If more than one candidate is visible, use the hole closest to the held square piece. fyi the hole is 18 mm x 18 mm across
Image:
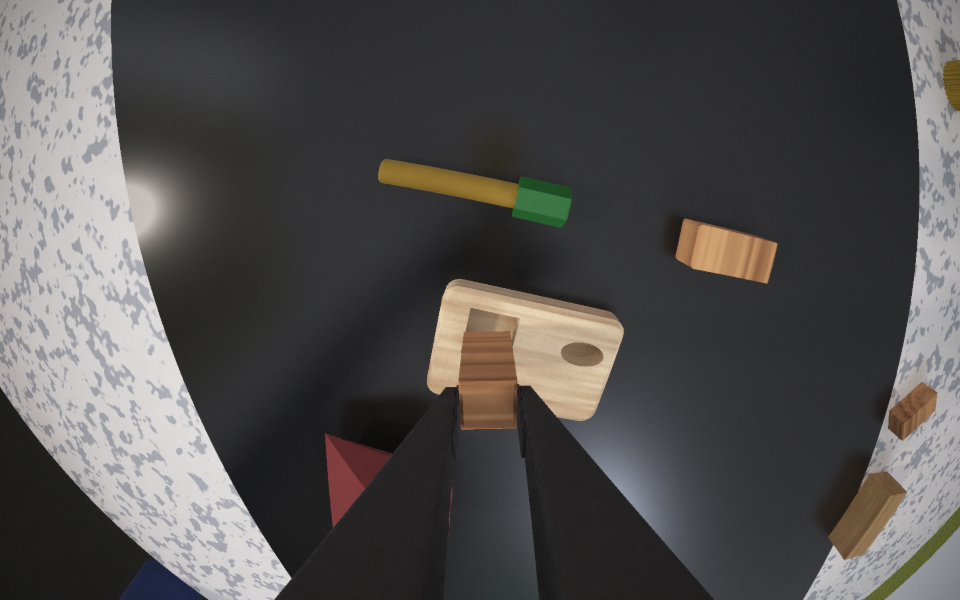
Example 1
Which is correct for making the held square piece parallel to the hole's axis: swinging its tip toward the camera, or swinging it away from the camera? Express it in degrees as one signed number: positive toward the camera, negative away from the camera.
0

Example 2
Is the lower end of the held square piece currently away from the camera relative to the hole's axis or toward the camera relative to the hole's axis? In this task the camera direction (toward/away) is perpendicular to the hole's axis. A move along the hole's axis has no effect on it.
away

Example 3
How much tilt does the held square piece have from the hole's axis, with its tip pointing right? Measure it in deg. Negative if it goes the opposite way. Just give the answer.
-2

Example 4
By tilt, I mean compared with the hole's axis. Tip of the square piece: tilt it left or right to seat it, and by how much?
Right by 2°

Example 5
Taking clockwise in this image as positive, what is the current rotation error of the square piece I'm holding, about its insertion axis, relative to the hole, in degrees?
-13°

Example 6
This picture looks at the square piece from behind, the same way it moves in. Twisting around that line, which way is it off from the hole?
Counterclockwise.

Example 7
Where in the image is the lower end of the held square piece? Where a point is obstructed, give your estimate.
(487, 351)

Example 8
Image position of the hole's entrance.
(489, 335)

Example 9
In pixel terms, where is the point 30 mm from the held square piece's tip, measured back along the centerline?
(488, 395)

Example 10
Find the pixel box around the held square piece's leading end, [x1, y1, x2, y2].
[466, 332, 507, 369]

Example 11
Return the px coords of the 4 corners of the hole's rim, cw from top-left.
(470, 307), (520, 318), (508, 362), (460, 352)

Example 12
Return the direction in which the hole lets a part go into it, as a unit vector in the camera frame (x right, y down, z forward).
[0.03, -0.31, 0.95]

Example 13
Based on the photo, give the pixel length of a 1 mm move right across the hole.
2.8

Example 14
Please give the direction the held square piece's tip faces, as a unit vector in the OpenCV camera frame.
[0.01, -0.32, 0.95]

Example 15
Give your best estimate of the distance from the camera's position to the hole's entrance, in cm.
15.6 cm

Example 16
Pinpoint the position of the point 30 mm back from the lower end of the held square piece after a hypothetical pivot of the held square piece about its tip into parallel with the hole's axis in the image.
(485, 394)

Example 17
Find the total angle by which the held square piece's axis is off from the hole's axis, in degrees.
2 deg
